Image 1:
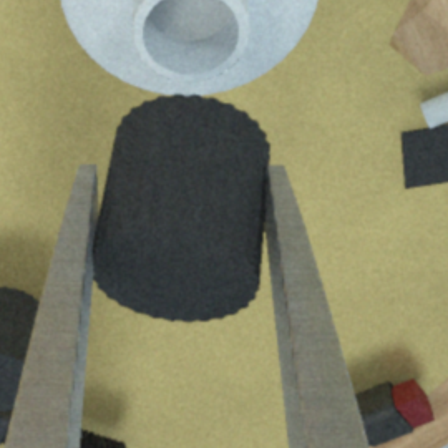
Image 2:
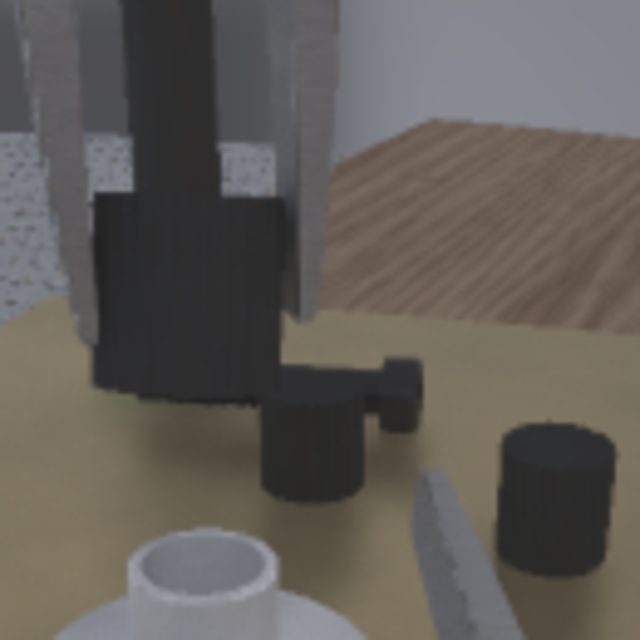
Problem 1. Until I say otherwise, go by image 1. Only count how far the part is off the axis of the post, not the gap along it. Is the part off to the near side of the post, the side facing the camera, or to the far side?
far
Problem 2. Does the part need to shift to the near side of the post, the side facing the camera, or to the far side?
near
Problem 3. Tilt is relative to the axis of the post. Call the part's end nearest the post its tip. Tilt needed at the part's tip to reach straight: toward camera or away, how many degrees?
Away, 13°
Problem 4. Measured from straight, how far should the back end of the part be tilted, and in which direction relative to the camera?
13°, toward the camera
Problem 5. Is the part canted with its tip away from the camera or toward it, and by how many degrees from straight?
Tip toward the camera, 13°
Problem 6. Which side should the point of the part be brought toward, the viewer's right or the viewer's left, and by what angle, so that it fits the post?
The viewer's left, 8°
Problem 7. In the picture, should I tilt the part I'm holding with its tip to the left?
Yes
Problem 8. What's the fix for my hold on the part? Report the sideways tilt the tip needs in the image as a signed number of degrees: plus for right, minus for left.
-8°
